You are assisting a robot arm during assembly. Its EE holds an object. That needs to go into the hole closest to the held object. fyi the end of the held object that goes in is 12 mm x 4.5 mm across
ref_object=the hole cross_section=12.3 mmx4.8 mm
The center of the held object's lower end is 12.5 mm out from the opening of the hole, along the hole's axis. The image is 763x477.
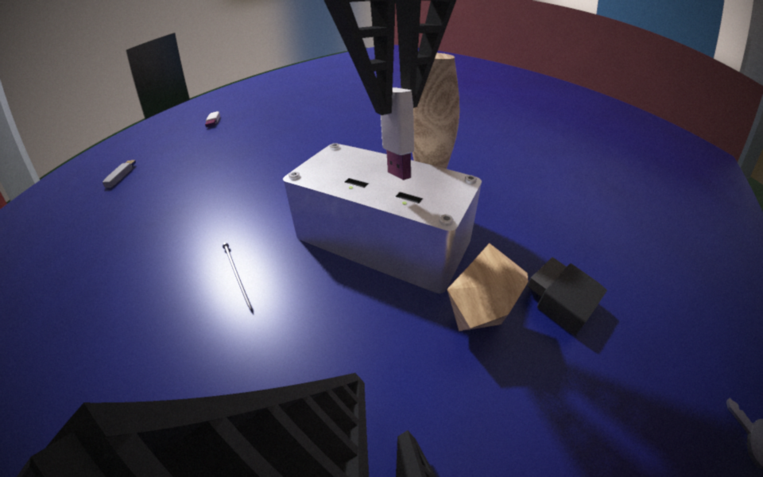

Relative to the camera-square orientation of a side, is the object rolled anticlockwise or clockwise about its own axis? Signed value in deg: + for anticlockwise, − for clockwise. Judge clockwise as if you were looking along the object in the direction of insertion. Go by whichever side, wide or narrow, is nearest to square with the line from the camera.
+35
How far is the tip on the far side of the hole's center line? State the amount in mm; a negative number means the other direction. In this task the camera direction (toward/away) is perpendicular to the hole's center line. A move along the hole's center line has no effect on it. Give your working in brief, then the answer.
Tip at [399, 175], hole at [409, 197]
Gap along the axis ≈ 12.5 mm
Pushed straight in, it lands at [398, 198]
Its miss has a component of 1.2 px nearer to the camera
Scale that way ≈ 1.22 px/mm
Offset = 1.2 / 1.22 = 1.0 mm
=> -1.0
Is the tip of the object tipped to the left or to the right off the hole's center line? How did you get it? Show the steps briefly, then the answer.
Tip at [399, 175]
30 mm back along its center line: [396, 108]
If it were straight, that would be at [399, 111]
The difference has a component of 3.7 px to the left
At about 2.5 px/mm, that's 3.7 / 2.5 = 1.5 mm
Its rear end leans asin(1.5 / 30) = 3° that way, so its tip points to the right
=> right
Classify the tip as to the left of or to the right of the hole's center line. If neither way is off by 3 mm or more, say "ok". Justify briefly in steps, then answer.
Tip at [399, 175], hole at [409, 197]
Gap along the axis ≈ 12.5 mm
Pushed straight in, it lands at [398, 198]
Its miss has a component of 10.1 px to the left
Scale that way ≈ 2.16 px/mm
Offset = 10.1 / 2.16 = 4.7 mm
=> left
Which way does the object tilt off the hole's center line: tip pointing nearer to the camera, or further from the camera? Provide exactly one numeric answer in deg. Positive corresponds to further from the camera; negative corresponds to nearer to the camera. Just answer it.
-7
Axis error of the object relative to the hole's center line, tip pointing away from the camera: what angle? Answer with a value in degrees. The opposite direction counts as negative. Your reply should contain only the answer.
-7
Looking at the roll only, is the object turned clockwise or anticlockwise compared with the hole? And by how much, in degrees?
28 degrees clockwise
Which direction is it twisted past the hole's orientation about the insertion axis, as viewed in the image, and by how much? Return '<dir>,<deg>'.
clockwise,28
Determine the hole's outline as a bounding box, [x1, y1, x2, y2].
[395, 191, 423, 203]
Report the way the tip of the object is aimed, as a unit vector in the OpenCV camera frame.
[0.06, 0.83, 0.56]
